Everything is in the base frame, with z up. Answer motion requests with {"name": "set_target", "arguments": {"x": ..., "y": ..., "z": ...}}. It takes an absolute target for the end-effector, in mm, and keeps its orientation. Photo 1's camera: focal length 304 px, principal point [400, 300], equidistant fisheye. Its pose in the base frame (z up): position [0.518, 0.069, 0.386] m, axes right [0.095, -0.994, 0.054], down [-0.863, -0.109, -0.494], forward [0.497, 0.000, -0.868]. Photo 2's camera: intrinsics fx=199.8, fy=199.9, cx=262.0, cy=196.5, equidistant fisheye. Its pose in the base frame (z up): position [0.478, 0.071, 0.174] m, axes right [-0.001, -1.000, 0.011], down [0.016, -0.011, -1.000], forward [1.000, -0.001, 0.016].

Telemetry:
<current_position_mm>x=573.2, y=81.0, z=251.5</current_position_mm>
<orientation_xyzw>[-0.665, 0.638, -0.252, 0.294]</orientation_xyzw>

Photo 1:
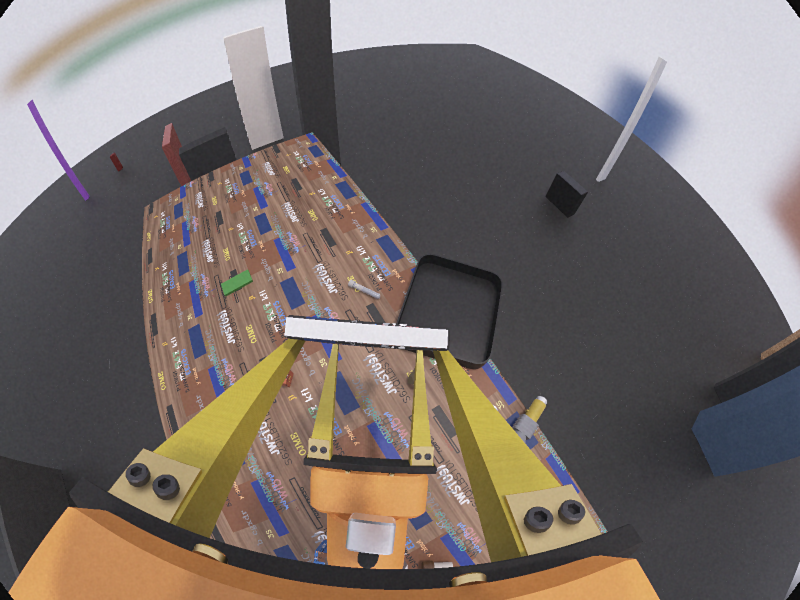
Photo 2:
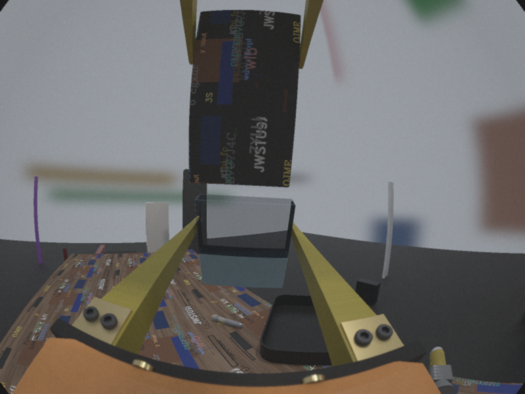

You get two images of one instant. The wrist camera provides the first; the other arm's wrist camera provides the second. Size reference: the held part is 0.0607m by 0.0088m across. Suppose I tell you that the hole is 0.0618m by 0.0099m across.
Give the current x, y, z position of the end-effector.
x=573.2, y=81.0, z=251.5
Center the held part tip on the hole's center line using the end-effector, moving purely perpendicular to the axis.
{"name": "set_target", "arguments": {"x": 577.7, "y": 77.1, "z": 252.9}}
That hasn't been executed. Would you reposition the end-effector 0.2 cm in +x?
{"name": "set_target", "arguments": {"x": 575.2, "y": 81.0, "z": 251.5}}
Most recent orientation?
[-0.665, 0.638, -0.252, 0.294]
